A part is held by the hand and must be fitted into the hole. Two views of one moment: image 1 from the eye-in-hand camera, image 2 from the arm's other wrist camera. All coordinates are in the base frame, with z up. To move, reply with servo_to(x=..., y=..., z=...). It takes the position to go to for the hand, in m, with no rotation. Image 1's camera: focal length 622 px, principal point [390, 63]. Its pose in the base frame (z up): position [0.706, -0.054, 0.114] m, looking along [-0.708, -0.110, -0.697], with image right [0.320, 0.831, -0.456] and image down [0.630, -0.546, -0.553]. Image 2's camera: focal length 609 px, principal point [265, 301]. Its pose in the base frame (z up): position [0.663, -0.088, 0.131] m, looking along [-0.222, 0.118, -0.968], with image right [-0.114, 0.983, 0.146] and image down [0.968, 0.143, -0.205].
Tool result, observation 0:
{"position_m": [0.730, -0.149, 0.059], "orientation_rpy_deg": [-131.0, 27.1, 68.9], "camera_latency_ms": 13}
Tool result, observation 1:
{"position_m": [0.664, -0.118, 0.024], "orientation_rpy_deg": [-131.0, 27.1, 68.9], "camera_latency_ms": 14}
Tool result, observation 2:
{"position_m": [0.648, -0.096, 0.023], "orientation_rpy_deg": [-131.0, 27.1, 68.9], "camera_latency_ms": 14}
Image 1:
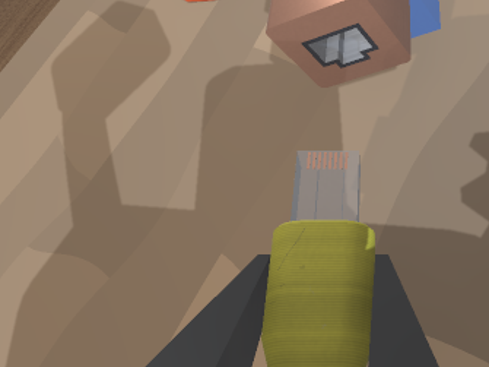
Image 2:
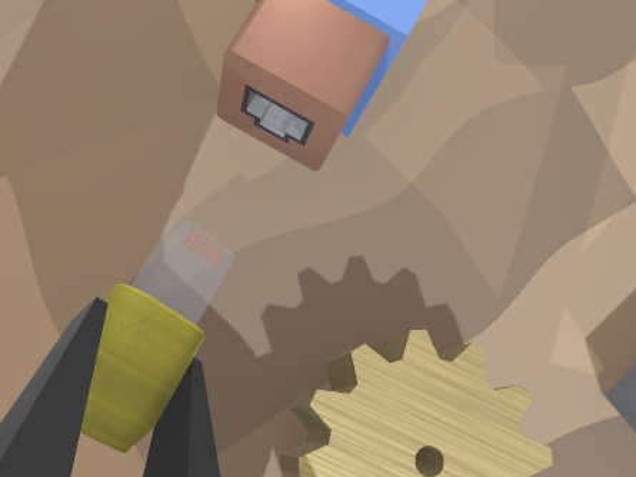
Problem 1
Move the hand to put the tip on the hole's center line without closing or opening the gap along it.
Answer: servo_to(x=0.648, y=-0.096, z=0.022)
